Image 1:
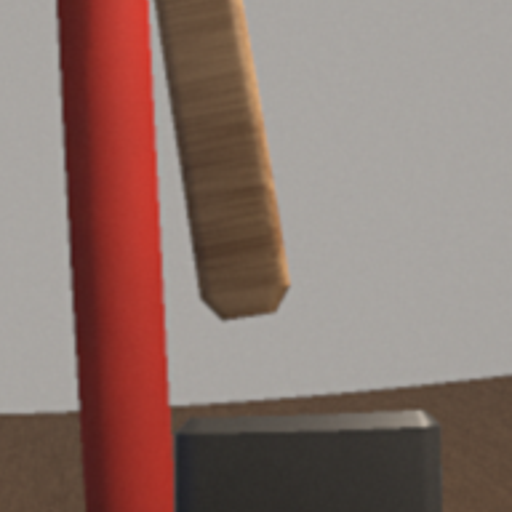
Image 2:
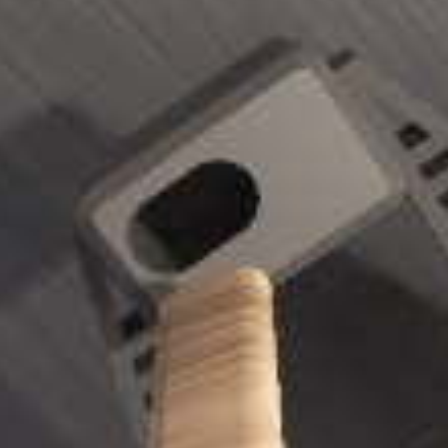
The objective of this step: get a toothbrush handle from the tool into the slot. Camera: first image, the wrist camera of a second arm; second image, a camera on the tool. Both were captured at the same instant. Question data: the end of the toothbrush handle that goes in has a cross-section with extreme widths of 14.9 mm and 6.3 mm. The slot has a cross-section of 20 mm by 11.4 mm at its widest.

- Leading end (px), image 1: [248, 317]
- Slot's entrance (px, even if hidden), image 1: [260, 417]
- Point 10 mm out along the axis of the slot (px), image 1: [259, 357]
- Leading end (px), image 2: [214, 288]
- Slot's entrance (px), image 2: [193, 217]
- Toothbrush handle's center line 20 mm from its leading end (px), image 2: [214, 354]
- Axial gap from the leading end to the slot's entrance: 16.0 mm
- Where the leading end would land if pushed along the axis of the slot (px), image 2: [209, 264]
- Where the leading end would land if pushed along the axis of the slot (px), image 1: [250, 417]

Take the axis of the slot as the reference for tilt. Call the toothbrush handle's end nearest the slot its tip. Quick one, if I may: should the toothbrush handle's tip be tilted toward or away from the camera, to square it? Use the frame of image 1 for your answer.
Toward

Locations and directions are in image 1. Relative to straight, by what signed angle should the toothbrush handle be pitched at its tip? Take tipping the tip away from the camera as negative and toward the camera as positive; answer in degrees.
+8°

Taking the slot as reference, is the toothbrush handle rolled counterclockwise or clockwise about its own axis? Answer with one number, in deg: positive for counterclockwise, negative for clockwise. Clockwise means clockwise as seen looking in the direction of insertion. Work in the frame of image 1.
-12

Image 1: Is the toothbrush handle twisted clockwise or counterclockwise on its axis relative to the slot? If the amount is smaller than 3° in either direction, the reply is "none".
Clockwise

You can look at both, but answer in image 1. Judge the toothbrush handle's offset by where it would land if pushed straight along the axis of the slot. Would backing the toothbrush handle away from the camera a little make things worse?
No

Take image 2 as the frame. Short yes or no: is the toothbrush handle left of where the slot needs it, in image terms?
No

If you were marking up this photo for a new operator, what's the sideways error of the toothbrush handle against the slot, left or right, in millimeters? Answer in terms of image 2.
Right, 2.3 mm
